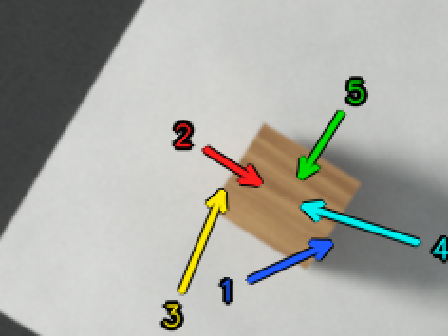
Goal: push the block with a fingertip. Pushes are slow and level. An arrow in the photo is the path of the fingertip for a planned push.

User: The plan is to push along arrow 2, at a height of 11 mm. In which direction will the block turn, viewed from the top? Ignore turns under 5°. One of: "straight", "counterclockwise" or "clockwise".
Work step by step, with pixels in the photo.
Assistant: The push goes from (206, 149) to (258, 182).
In the photo, it goes mostly right.
The center of mass is at (285, 198).
The push's line passes through the center of mass.
Pushing right, through the center of mass, slides it with almost no turn.
Answer: straight
